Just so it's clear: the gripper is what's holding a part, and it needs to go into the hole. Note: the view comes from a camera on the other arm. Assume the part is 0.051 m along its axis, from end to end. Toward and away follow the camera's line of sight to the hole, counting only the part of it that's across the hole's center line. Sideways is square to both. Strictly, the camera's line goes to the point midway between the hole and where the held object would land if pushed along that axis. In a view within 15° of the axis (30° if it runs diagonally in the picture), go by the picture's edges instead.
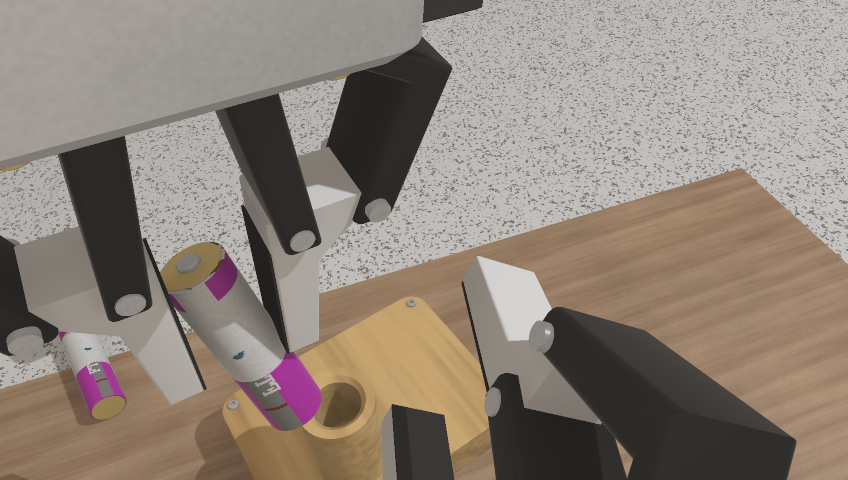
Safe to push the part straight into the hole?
Not yet. Tilt the part's tail end 10 degrees right and 10 degrees closer to the camera, pivoting on its tip. Shift the part 0.011 m right and 0.020 m farther from the camera. Then push it straight in.

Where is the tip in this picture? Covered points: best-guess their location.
[295, 405]

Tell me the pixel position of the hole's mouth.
[335, 401]

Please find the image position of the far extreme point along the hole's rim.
[328, 381]

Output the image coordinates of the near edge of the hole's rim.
[343, 422]

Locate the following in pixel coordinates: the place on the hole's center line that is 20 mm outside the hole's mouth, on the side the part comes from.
[325, 367]

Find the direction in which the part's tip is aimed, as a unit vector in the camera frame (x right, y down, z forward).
[0.28, 0.72, 0.64]

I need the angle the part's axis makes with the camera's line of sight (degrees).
43

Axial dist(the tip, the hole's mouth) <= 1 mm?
No

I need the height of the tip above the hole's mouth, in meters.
0.039

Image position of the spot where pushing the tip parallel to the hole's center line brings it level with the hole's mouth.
[322, 472]
